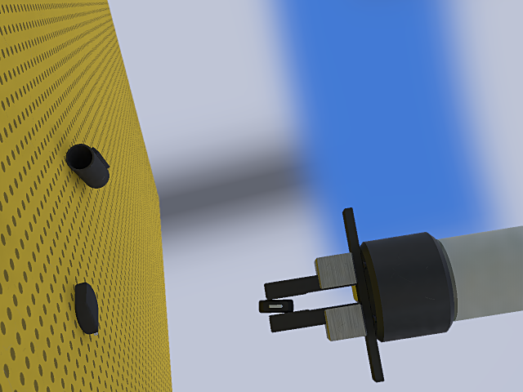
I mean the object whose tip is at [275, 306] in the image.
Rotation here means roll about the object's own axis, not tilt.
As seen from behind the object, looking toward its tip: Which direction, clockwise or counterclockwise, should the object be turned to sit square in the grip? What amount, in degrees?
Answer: 7.6° clockwise
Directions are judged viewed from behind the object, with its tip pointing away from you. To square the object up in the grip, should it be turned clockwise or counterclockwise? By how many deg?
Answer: 7.6° clockwise
